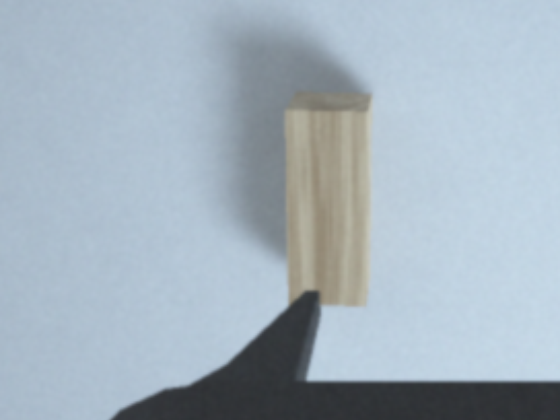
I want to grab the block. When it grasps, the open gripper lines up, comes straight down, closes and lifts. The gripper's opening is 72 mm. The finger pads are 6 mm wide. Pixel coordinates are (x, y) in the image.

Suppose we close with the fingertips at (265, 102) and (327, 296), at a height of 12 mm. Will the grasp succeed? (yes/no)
no
